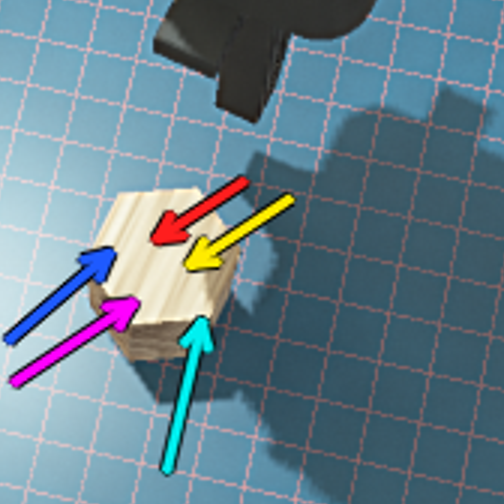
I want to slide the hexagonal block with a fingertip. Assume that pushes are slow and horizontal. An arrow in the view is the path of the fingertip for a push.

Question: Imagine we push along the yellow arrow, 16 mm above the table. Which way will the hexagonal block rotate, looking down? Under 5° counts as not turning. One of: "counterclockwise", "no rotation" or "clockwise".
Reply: no rotation

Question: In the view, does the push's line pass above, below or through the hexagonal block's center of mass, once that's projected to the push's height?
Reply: Through it

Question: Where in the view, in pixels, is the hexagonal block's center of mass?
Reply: (161, 279)

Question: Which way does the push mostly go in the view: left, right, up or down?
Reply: left

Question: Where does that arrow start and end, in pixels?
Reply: From (289, 199) to (190, 264)
